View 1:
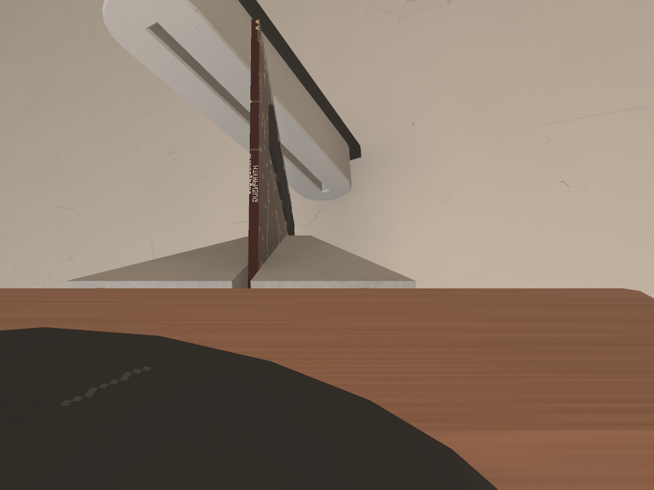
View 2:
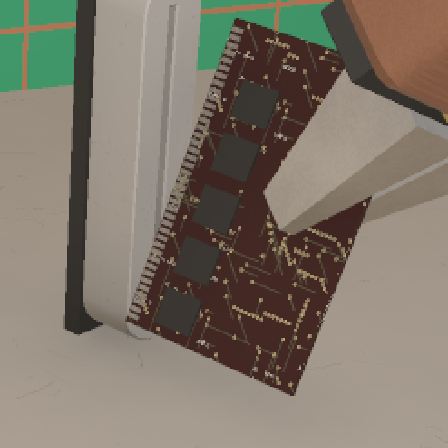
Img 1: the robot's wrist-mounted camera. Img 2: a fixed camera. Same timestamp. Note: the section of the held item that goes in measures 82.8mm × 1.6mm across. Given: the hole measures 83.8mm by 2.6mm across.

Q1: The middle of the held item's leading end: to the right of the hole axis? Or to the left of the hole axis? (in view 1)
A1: right
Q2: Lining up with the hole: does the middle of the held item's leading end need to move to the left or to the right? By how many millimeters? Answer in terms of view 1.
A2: 4.1 mm left
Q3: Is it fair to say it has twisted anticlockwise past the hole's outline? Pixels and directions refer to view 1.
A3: No
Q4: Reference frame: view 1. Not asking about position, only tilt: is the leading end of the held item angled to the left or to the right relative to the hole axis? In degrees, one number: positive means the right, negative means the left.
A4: -1
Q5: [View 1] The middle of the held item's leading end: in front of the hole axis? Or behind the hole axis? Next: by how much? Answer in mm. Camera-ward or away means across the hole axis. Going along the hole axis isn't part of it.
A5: 0.7 mm in front
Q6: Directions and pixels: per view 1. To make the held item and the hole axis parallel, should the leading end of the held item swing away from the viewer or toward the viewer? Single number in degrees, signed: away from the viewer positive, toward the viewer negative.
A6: 0
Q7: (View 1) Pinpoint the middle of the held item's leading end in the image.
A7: [277, 140]
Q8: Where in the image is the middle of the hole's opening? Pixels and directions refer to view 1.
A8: [264, 132]
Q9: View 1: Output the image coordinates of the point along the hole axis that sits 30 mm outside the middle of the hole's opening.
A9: [262, 224]
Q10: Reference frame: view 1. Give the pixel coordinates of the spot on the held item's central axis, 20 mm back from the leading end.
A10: [278, 200]
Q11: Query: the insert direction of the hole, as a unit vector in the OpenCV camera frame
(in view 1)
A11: [-0.04, -0.93, 0.36]
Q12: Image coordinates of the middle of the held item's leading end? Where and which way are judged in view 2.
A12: [180, 172]
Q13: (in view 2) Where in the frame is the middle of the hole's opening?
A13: [162, 166]
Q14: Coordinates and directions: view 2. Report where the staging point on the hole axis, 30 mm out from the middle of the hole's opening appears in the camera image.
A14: [250, 201]
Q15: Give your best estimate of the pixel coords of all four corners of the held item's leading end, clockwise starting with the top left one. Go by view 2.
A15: [232, 24], [235, 26], [130, 314], [127, 313]
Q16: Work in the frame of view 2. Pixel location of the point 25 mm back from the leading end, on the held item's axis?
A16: [253, 201]
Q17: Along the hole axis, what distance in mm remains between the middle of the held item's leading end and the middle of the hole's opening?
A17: 2.9 mm
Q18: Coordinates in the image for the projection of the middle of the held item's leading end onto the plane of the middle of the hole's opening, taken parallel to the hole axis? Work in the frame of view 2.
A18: [172, 169]
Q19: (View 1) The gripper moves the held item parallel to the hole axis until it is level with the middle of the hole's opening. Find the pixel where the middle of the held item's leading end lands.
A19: [277, 132]
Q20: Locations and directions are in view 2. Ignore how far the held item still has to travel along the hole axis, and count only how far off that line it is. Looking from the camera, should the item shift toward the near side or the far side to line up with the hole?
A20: Near side
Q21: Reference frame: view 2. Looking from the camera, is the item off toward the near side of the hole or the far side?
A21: Far side
